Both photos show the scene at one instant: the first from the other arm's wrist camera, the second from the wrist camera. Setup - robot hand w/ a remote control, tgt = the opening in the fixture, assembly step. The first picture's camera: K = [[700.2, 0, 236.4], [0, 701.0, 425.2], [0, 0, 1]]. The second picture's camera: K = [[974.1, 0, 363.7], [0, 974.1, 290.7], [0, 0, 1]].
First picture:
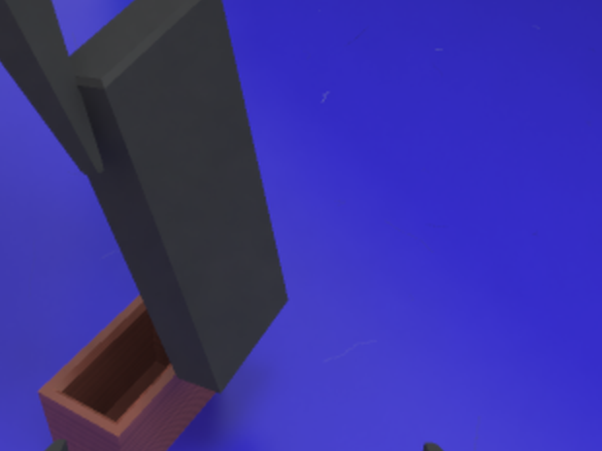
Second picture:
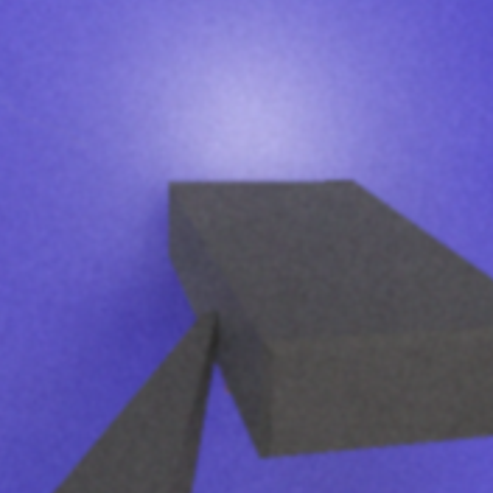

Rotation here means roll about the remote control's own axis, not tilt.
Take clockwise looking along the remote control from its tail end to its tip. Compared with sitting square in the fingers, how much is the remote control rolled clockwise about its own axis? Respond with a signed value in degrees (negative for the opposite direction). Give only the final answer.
+3
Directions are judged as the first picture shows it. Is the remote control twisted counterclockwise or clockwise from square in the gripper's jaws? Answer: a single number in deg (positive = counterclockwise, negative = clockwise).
-3
